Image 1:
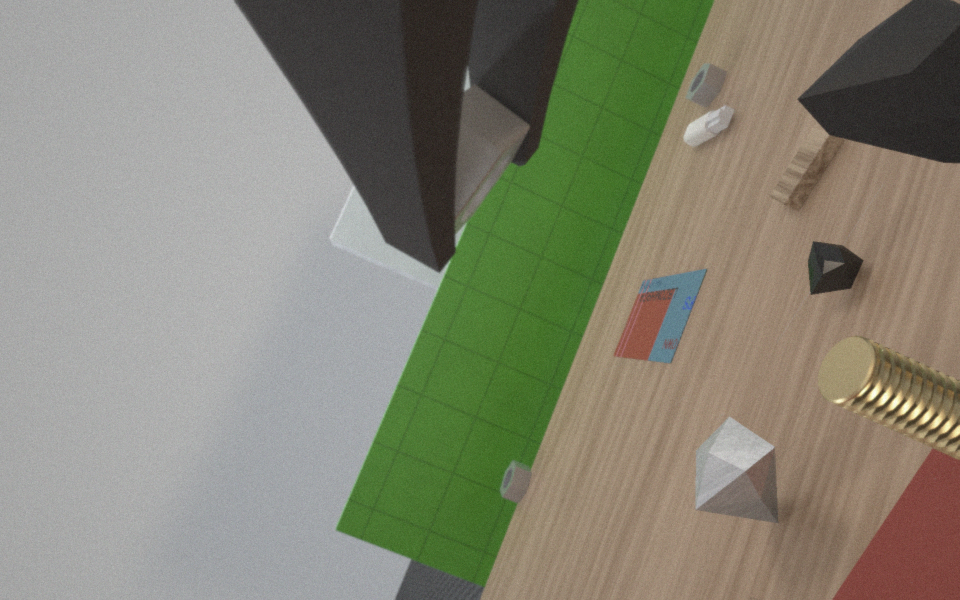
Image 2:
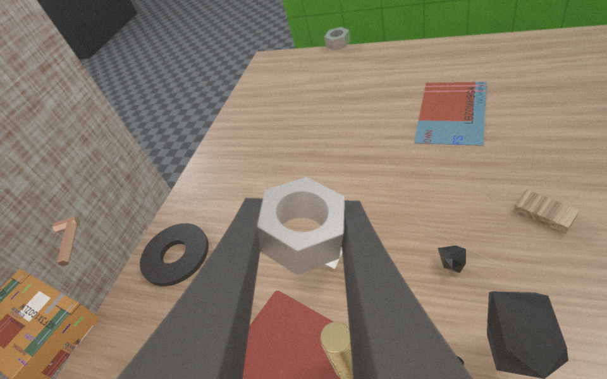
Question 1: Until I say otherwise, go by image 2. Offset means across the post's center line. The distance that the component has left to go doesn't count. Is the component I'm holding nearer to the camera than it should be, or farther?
It's nearer than it should be.
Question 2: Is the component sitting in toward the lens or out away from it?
in
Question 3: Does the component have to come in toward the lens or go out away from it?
out
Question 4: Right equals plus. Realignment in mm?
-3 mm
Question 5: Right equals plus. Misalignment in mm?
3 mm
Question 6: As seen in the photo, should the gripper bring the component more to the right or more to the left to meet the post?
It should bring it more to the left.
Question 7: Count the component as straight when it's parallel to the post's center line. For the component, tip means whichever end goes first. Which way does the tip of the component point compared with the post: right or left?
Left
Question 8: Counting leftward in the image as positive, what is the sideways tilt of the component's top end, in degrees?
-14°
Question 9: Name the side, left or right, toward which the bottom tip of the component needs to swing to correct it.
right
